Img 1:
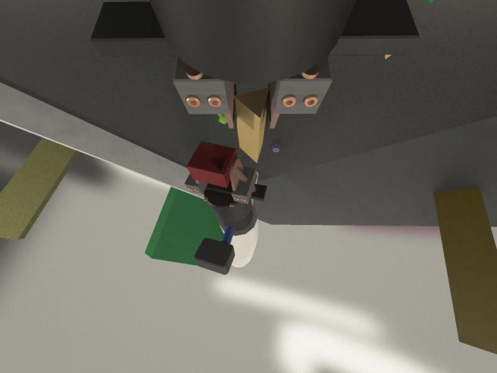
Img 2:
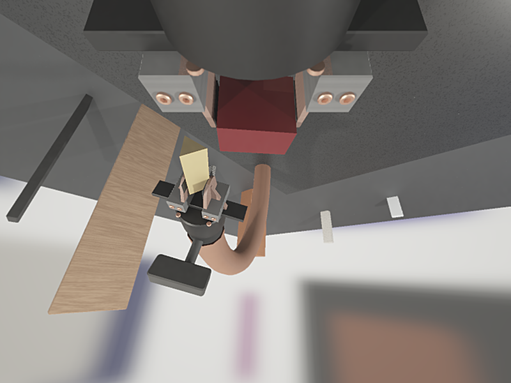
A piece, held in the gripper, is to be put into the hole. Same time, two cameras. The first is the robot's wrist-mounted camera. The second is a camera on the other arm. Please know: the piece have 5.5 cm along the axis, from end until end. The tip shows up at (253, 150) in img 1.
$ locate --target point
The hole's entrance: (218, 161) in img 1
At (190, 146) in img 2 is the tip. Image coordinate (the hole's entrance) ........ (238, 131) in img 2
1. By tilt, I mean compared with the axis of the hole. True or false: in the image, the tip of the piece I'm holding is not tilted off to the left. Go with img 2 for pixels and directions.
True
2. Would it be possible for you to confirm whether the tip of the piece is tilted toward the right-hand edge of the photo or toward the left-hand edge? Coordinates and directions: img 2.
It is tilted toward the right-hand edge.
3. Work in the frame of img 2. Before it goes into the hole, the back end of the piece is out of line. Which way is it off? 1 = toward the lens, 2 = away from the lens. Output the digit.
1
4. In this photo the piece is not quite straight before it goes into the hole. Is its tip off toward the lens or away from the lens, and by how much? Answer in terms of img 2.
Away from the lens, 13°
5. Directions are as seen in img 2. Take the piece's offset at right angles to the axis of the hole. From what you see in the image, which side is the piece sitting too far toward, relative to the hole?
The left
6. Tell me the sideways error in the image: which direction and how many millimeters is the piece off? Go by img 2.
Left, 32.5 mm
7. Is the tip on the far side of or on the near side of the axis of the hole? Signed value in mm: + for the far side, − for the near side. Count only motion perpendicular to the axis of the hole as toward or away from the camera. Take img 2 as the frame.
8.7
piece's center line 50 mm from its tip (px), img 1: (254, 107)
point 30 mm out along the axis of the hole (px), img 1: (213, 137)
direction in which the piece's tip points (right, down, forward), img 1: [0.02, 0.28, 0.96]
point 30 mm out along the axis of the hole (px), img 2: (237, 154)
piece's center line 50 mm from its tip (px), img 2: (197, 183)
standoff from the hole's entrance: 23.8 mm
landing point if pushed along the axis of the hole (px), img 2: (181, 126)
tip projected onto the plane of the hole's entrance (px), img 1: (252, 168)
